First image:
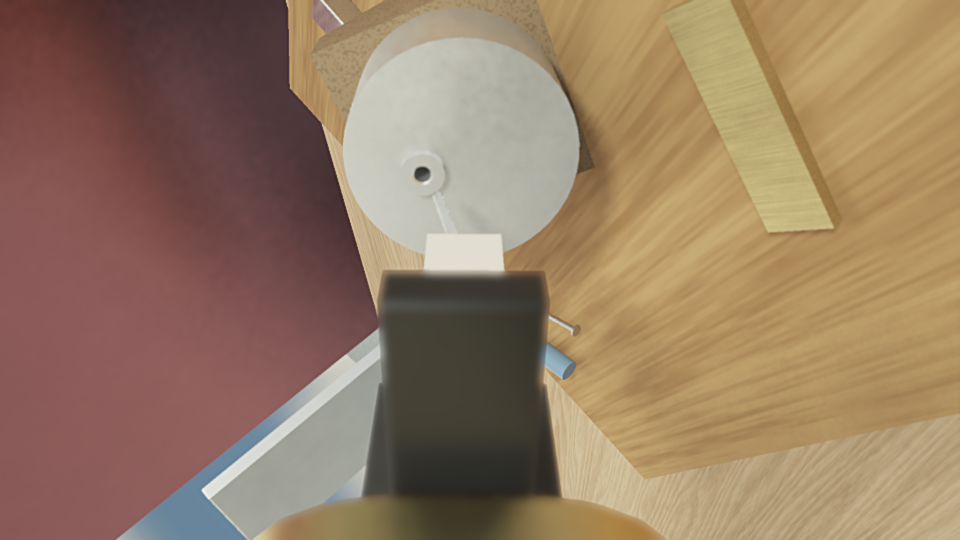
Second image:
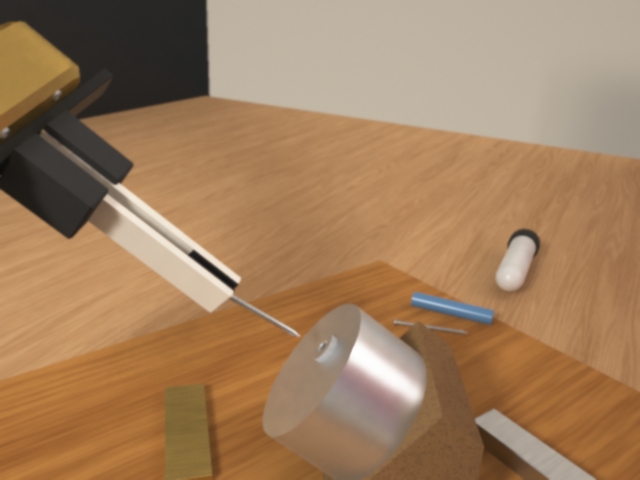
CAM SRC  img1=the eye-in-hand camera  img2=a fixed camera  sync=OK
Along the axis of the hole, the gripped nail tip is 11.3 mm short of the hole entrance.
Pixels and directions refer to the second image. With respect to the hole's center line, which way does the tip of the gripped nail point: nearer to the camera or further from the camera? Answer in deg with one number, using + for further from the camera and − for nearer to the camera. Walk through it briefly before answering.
If it were straight, the gripped nail would be seen about 73° from end-on
It's seen about 80° from end-on
Its tail end leans 80 - 73 = 7° further from the camera, so its tip points nearer to the camera
So: -7
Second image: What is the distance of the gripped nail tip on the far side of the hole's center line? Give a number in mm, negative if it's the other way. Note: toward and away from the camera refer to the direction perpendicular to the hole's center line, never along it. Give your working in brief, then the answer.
The second image: tip at [299, 336], hole at [322, 346]
The first image: tip at [435, 190], hole at [422, 175]
Let g be the gap along the axis, d the offset away from the second image's camera, and s the offset downward in the second image
s ≈ 2.6 mm
In the second image it looks 11.8 mm out along the axis: 0.94 g + 0.34 d = 11.8
In the first image it looks 4.3 mm across the axis (right is positive): 0.81 d + 0.58 s = 4.3
Solving: g = 11.3 mm, d = 3.4 mm
So: 3.4
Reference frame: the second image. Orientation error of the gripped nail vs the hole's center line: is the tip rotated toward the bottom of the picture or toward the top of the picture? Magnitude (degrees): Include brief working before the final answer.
Tip at [299, 336]
30 mm back along its center line: [246, 306]
If it were straight, that would be at [251, 301]
The difference has a component of 6.6 px toward the bottom of the picture
At about 2.1 px/mm, that's 6.6 / 2.1 = 3.1 mm
Its tail end leans asin(3.1 / 30) = 6° that way, so its tip points toward the top of the picture
So: up, 6°
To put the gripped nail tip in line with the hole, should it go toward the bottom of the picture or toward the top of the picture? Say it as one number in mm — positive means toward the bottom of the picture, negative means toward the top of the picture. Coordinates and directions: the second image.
-2.6
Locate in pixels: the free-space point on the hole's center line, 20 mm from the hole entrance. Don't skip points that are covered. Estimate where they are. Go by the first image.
[420, 202]
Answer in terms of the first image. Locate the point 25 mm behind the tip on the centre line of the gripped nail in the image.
[449, 227]
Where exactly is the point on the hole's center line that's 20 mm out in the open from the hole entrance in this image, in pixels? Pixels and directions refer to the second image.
[290, 323]
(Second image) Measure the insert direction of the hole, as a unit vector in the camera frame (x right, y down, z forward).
[0.77, 0.60, 0.23]
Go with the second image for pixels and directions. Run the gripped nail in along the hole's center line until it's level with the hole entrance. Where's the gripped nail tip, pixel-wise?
[317, 349]
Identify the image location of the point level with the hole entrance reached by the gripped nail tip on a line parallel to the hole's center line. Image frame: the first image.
[435, 175]
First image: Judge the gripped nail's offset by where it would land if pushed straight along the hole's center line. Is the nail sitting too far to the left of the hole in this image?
No
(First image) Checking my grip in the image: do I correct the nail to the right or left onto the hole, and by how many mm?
Left, 4.3 mm
